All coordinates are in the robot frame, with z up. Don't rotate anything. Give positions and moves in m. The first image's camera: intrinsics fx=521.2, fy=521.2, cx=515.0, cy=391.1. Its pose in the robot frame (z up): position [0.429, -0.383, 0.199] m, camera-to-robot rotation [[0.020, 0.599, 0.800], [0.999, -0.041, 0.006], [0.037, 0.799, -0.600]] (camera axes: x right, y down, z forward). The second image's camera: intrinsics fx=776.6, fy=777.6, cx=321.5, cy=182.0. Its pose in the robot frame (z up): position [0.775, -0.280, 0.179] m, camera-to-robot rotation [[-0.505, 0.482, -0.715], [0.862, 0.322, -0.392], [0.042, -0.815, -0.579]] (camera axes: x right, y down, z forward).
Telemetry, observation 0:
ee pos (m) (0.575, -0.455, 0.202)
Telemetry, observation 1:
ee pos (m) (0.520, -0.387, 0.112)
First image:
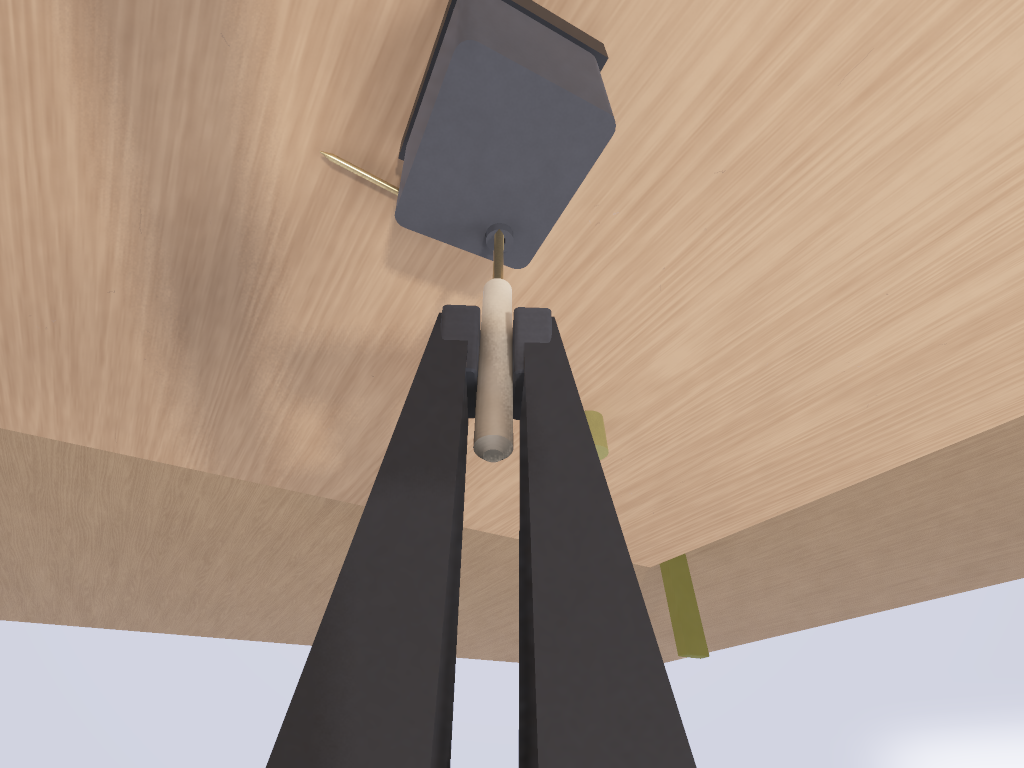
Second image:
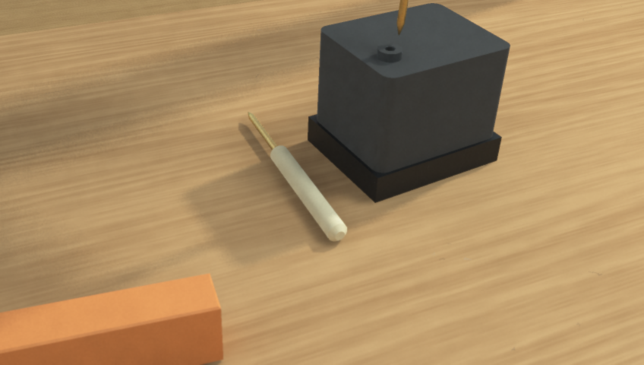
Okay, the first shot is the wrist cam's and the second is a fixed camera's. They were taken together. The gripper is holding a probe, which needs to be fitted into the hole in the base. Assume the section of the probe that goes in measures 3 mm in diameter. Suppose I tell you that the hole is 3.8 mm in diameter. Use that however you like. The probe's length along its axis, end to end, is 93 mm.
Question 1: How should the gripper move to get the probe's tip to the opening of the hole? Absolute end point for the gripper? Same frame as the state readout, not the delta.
(0.527, -0.387, 0.109)

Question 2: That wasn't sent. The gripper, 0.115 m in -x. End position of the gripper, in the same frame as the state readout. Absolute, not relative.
(0.405, -0.387, 0.112)
